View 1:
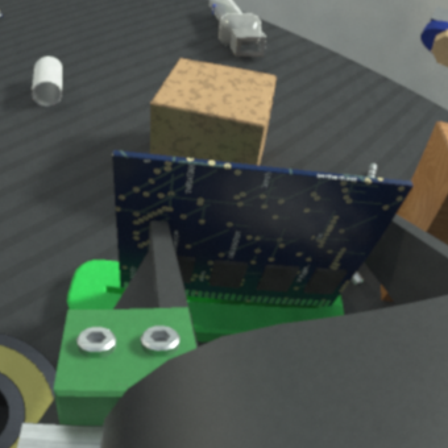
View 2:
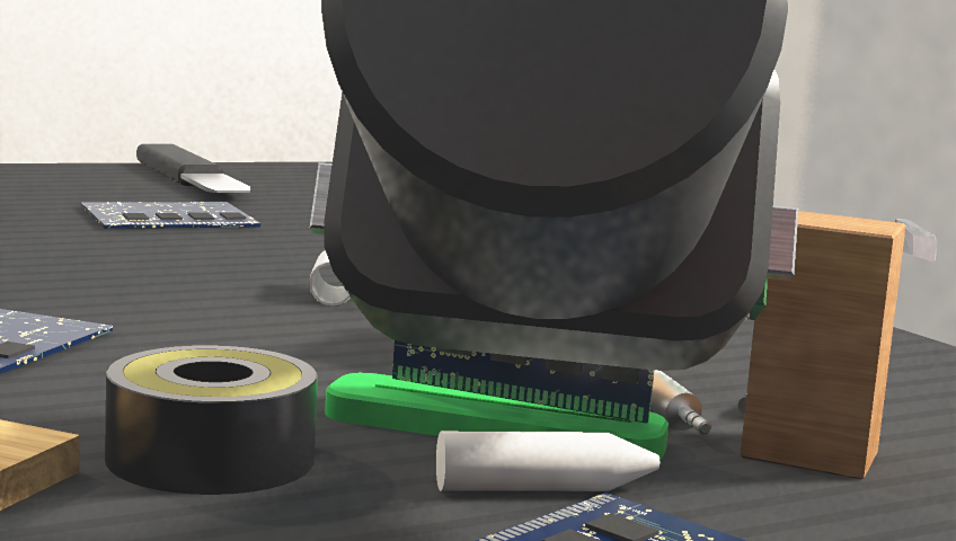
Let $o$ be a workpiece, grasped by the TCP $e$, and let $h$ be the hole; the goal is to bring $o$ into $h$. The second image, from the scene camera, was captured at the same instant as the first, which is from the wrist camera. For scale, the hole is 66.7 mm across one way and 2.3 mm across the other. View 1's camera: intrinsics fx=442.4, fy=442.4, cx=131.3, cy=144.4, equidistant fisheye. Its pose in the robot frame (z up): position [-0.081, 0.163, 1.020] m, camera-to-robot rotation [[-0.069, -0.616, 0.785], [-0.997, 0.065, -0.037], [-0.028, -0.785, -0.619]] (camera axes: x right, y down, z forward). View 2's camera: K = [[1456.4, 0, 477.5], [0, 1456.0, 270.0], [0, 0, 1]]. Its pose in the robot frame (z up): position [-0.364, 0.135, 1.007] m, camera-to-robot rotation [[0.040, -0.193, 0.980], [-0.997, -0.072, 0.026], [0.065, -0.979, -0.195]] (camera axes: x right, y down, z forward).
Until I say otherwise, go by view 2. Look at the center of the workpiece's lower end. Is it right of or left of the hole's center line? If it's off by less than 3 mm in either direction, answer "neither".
right
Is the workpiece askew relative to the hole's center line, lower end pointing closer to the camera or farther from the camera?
farther
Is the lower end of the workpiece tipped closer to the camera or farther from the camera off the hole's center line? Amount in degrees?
farther, 5 degrees
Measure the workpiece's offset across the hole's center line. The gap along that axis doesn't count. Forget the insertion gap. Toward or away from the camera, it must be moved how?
Away from the camera
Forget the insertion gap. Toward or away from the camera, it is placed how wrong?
Too much toward the camera
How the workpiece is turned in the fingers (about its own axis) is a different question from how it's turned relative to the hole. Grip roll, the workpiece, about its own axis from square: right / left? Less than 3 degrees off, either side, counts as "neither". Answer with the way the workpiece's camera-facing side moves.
left
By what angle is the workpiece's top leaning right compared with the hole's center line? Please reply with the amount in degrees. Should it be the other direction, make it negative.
1
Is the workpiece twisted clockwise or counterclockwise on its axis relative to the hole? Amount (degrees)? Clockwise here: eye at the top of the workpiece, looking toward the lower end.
0 degrees
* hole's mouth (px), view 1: (213, 299)
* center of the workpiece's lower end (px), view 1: (228, 297)
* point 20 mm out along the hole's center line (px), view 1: (221, 261)
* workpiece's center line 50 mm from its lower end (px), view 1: (266, 190)
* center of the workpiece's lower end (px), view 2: (517, 399)
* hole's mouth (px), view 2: (499, 402)
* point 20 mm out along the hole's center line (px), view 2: (505, 325)
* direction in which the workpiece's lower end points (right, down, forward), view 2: [-0.07, 0.96, 0.28]
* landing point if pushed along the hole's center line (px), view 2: (517, 405)
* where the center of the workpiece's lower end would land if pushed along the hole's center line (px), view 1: (227, 300)
